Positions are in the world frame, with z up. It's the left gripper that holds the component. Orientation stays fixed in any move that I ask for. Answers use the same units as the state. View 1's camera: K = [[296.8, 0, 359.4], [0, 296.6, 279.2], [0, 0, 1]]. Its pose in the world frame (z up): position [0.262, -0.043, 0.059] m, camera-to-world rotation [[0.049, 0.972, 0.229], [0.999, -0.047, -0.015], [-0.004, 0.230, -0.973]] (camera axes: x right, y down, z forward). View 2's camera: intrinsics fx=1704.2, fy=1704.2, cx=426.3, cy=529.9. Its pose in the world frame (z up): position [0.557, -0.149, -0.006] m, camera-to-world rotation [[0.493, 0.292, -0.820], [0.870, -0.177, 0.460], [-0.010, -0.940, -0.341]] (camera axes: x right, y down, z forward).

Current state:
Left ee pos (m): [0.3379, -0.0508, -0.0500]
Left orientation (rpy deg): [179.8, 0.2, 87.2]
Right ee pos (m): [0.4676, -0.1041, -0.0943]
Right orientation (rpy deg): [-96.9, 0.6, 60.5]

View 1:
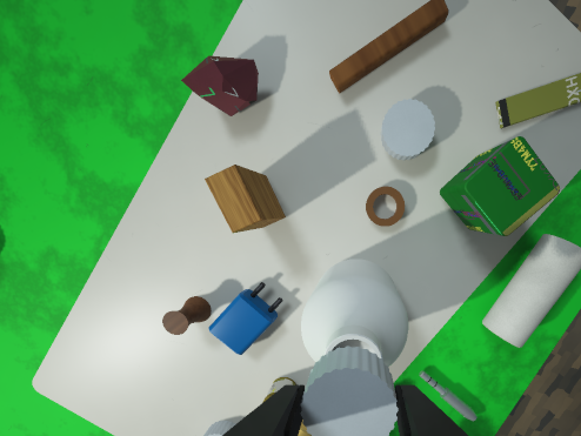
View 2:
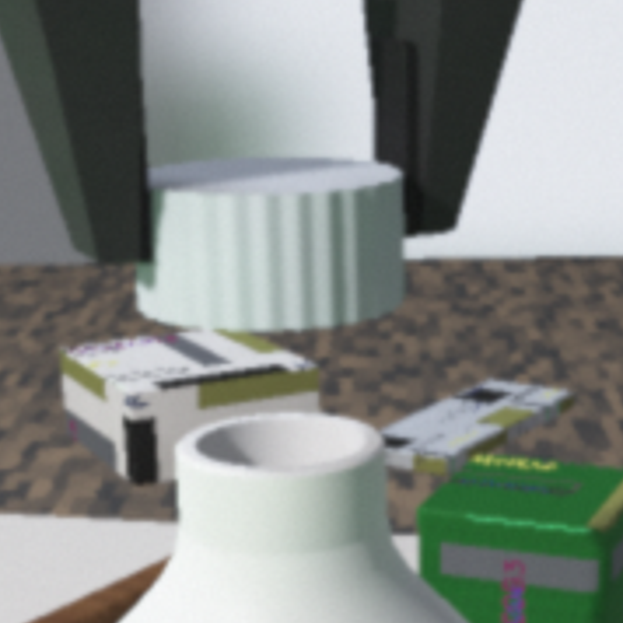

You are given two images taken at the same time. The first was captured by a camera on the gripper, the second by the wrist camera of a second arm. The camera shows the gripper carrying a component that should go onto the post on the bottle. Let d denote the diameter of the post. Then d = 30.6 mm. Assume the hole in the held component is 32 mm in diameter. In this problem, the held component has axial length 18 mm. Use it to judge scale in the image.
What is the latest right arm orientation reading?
[-96.9, 0.6, 60.5]
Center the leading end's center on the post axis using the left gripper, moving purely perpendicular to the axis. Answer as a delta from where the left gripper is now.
[0.0001, 0.0005, 0.0000]
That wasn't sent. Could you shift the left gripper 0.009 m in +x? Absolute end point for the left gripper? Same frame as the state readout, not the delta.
[0.3469, -0.0508, -0.0500]
